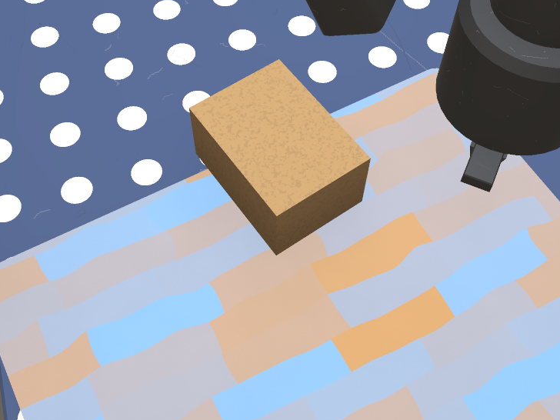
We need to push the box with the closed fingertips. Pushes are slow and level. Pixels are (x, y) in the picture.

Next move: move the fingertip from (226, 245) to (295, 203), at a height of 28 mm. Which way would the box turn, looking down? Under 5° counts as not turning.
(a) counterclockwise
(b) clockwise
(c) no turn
a
